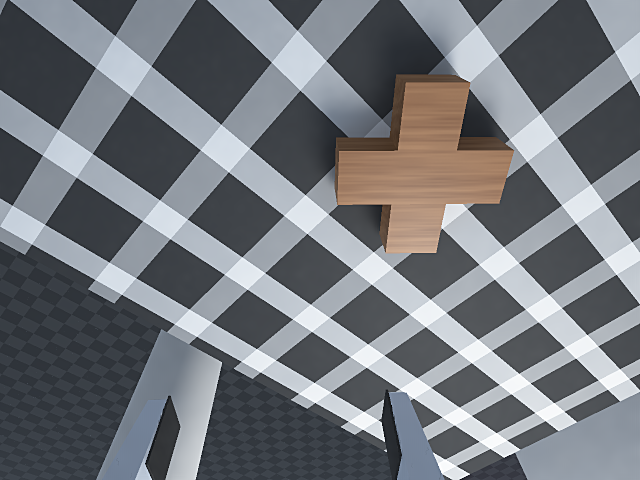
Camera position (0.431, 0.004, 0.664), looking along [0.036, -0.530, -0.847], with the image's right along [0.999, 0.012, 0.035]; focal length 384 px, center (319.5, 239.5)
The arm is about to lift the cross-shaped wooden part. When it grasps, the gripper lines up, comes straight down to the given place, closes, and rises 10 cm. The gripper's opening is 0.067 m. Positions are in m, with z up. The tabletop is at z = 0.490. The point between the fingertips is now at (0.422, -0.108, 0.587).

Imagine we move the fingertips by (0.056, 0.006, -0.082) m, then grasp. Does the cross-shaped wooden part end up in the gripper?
Yes
